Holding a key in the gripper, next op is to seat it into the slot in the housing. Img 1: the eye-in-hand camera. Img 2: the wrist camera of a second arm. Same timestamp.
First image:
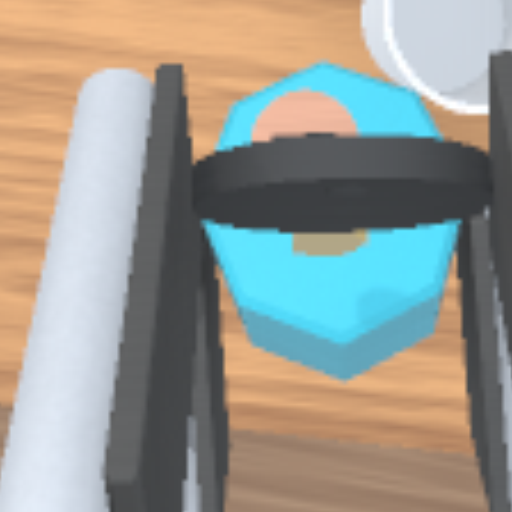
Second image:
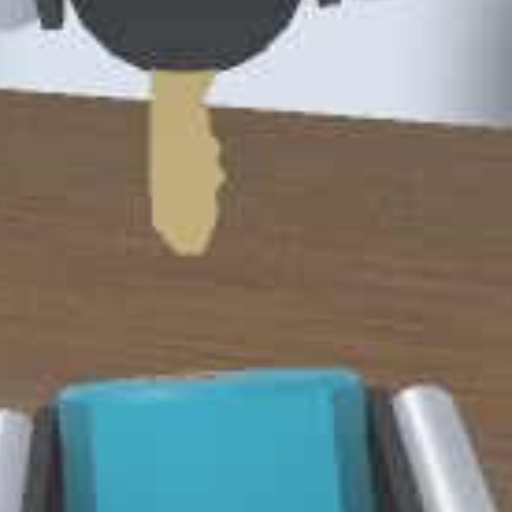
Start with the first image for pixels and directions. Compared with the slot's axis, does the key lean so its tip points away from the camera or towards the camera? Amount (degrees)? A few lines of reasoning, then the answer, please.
If it were straight, the key would be seen about 15° from end-on
It's seen about 9° from end-on
Its back end leans 15 - 9 = 6° towards the camera, so its tip points away from the camera
So: 6° away

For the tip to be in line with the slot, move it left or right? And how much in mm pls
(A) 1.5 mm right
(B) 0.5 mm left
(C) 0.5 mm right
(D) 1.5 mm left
D

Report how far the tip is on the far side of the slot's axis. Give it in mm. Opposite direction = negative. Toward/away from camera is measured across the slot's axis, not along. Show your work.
The first image: tip at [327, 244], slot at [305, 144]
The second image: tip at [190, 252], slot at [183, 377]
Let g be the gap along the axis, d the offset away from the first image's camera, and s the offset to the right in the first image
s ≈ 1.5 mm
In the first image it looks -10.8 mm out along the axis: 0.32 g + 0.95 d - 0.01 s = -10.8
In the second image it looks 12.8 mm out along the axis: 1.0 g + 0.05 d = 12.8
Solving: g = 13.6 mm, d = -15.9 mm
So: -15.9

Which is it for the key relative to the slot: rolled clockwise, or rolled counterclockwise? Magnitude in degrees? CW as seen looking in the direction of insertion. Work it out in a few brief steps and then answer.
Across its tip, its midline runs from [316, 244] to [338, 244]
Matched to the slot, that would run from [316, 245] to [338, 243]
So it's rolled about 2° clockwise
So: 2° clockwise
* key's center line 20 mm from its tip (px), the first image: [335, 213]
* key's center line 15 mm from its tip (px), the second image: [188, 113]
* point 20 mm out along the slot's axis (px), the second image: [171, 209]
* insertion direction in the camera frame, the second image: [0.06, 0.97, -0.22]
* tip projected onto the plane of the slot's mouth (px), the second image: [200, 384]
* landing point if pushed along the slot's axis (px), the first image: [330, 275]

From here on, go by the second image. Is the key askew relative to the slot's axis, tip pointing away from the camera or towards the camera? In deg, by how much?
7° away

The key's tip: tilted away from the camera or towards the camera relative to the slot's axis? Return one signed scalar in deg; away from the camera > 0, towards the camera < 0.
7
